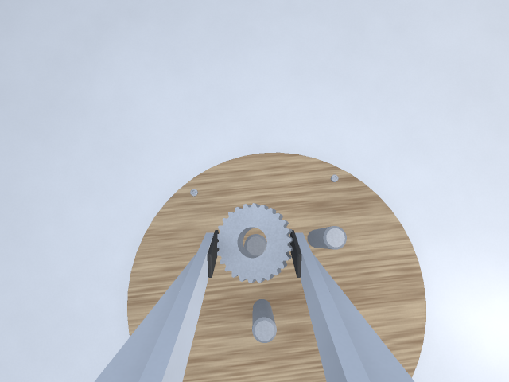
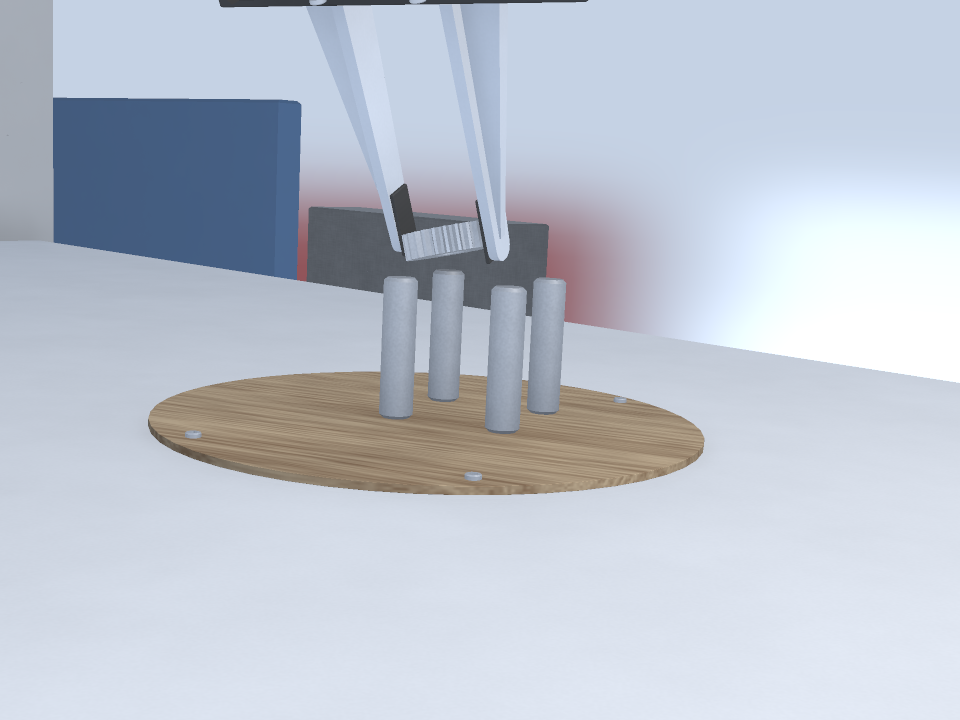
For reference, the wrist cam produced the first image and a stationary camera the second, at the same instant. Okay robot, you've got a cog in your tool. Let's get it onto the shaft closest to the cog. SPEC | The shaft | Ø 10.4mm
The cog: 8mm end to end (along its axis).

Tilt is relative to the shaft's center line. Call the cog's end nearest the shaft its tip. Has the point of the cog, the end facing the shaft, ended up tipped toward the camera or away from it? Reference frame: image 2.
Toward the camera

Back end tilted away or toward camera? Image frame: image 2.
away

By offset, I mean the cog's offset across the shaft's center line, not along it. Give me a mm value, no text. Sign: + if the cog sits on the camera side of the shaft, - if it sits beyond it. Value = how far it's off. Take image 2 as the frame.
-1.2

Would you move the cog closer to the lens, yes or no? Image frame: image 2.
Yes

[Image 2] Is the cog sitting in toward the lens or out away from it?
out

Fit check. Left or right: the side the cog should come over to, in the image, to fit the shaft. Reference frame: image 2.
Left

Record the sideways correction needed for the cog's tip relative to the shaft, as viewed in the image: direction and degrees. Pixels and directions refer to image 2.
Left, 12°

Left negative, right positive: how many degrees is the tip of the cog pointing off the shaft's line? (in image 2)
12°

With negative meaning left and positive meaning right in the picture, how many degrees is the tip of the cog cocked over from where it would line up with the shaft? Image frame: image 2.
12°
